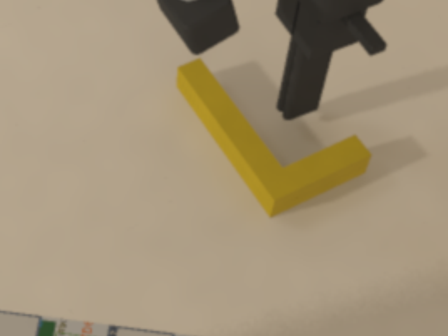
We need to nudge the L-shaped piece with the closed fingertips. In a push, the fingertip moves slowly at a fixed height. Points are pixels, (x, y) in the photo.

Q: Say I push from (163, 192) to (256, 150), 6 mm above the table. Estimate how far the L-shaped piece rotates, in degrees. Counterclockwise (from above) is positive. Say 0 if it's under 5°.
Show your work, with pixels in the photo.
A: In the photo, it goes mostly right.
The center of mass is at (261, 145).
The push's line passes through the center of mass.
Pushing right, through the center of mass, slides it with almost no turn.
Answer: 0
